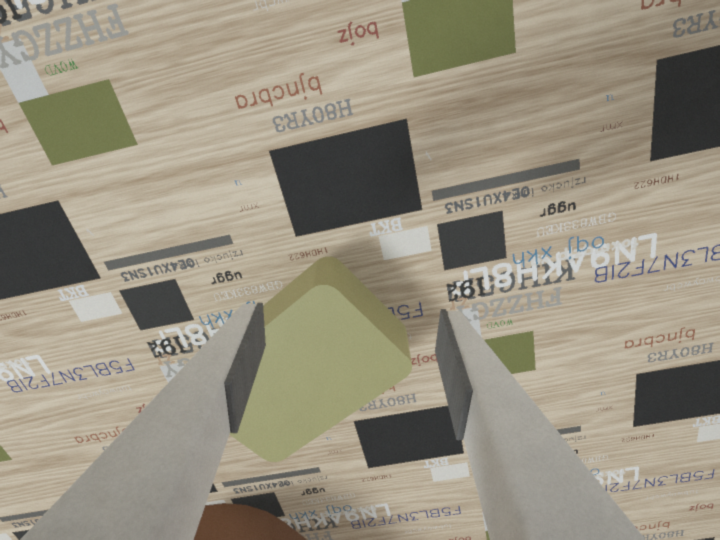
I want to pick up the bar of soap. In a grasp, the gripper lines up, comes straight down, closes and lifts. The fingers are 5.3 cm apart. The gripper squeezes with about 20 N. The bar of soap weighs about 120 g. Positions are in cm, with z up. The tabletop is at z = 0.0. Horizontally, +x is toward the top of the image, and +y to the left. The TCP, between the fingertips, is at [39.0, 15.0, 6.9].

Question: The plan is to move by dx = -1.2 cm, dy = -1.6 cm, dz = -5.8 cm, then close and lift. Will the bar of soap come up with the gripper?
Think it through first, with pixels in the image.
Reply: Open fingertips: [330, 273] and [451, 278]
Their height above the table: 1.1 cm
Way in: a finger hits the bar of soap at [326, 284].
Answer: No
